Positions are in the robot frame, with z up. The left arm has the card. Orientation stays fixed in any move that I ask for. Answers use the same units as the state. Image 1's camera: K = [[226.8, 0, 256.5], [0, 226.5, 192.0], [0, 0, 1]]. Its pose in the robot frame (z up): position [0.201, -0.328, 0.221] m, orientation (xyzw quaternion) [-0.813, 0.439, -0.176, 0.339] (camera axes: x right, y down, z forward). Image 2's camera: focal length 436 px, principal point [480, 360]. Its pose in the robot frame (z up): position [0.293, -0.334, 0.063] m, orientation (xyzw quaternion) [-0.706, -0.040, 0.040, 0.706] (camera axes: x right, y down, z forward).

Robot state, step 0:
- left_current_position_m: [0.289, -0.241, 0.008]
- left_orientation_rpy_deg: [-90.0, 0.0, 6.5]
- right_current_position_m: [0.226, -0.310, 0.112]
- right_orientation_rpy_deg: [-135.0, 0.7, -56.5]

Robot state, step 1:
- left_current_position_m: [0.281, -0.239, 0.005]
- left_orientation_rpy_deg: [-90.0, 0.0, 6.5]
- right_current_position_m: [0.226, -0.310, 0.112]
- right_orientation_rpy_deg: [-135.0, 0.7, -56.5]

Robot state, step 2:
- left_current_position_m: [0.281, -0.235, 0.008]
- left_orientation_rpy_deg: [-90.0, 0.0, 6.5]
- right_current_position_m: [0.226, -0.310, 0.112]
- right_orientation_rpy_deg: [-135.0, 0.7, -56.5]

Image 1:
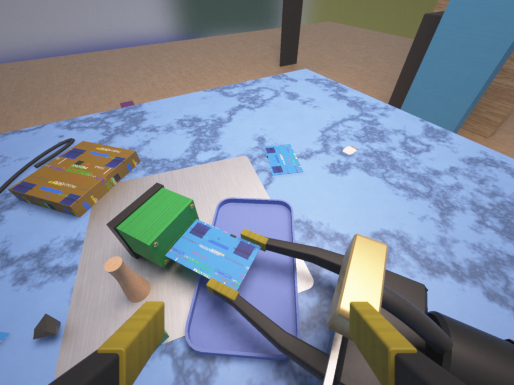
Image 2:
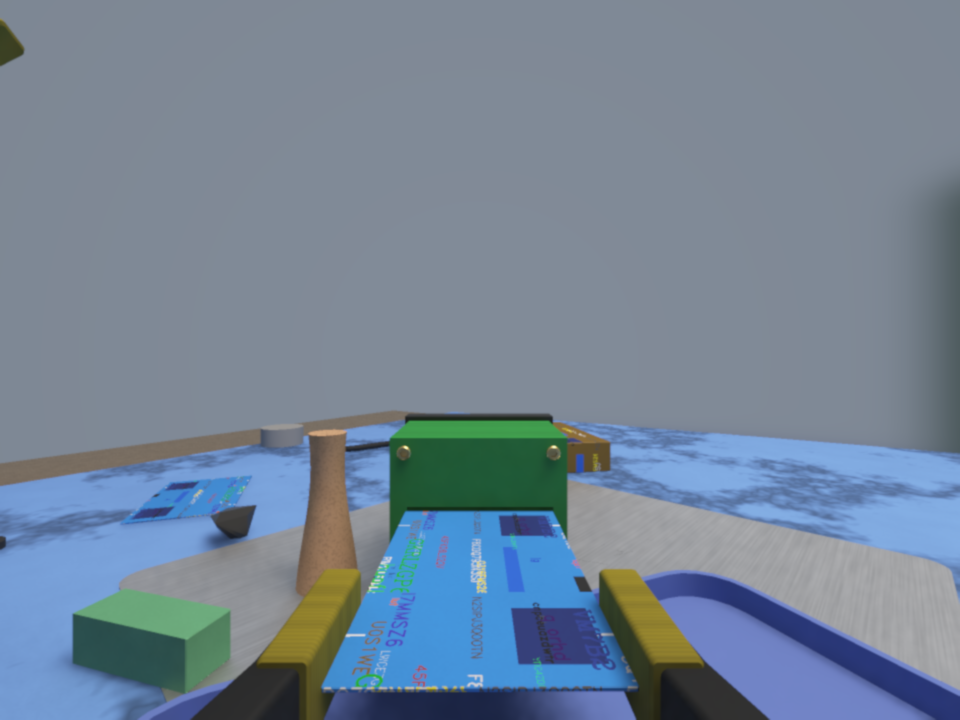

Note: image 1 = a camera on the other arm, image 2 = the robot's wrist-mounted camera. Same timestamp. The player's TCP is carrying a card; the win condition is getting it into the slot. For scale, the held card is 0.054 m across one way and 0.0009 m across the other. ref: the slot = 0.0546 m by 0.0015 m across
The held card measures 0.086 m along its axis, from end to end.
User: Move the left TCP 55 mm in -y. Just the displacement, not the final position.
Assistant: [0.000, -0.055, 0.000]
